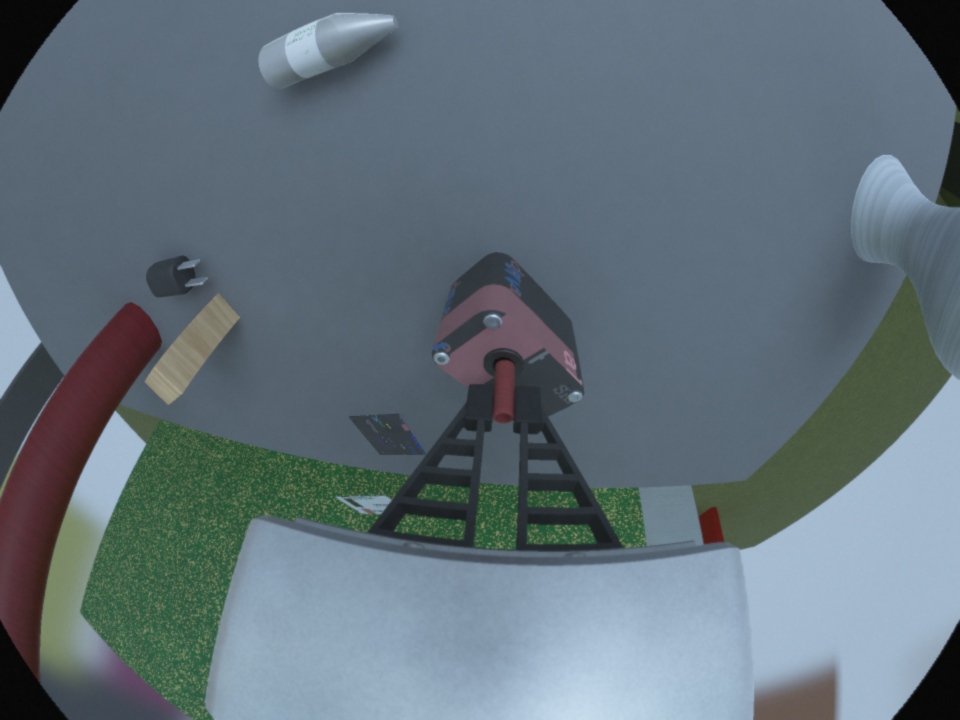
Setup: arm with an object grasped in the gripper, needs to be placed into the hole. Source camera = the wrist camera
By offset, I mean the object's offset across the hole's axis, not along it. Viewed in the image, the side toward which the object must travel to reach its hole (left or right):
Left
